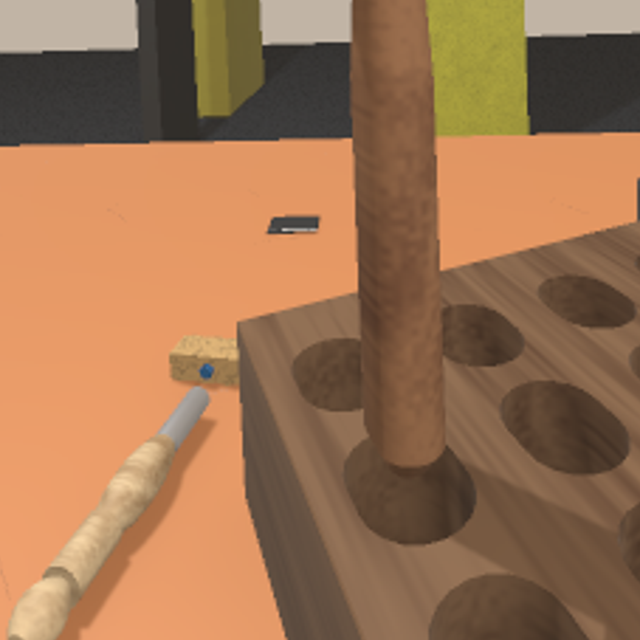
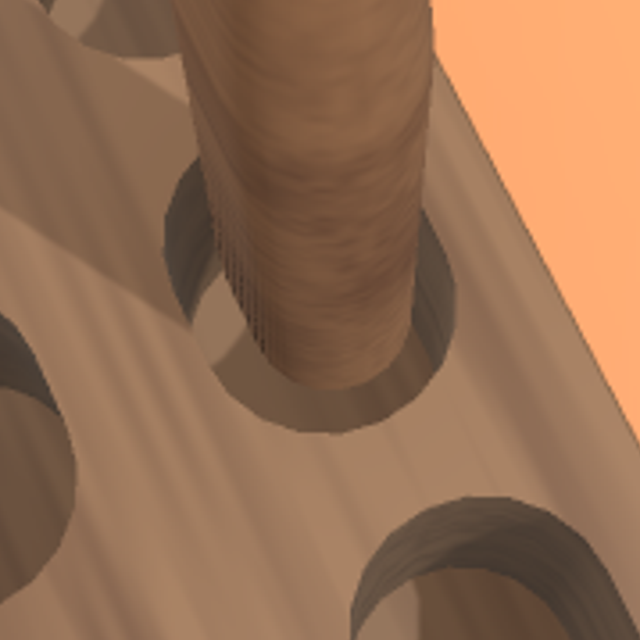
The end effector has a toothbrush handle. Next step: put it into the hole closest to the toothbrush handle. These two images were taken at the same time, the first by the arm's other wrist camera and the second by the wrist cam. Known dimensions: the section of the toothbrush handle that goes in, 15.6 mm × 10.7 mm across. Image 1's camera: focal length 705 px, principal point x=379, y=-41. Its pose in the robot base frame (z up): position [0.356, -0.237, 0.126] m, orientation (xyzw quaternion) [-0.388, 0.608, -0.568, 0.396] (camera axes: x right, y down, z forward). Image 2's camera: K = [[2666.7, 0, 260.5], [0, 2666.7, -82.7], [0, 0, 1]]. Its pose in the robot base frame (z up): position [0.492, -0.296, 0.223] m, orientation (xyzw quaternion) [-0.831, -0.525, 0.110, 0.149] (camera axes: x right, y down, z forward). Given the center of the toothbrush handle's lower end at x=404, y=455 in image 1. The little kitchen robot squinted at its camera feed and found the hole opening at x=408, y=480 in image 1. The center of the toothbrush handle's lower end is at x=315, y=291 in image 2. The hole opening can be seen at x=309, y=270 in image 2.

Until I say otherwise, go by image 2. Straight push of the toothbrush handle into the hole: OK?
Yes. It's lined up and straight, so guide it straight in.

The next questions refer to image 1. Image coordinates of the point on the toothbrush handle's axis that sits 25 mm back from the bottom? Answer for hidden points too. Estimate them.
x=399, y=297

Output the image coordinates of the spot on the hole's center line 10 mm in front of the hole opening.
x=405, y=417

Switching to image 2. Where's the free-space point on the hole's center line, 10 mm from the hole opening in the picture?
x=307, y=233

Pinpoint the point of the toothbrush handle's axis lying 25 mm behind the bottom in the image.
x=309, y=193

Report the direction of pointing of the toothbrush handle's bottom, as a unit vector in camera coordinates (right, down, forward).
[0.03, 0.36, 0.93]

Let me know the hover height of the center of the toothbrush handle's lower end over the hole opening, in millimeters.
2.5 mm

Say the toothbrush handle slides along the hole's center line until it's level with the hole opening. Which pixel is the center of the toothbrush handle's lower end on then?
x=315, y=299

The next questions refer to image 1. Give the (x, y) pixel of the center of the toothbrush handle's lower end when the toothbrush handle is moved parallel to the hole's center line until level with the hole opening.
x=405, y=470

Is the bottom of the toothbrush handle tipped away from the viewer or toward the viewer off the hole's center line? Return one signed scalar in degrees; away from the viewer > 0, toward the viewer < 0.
0
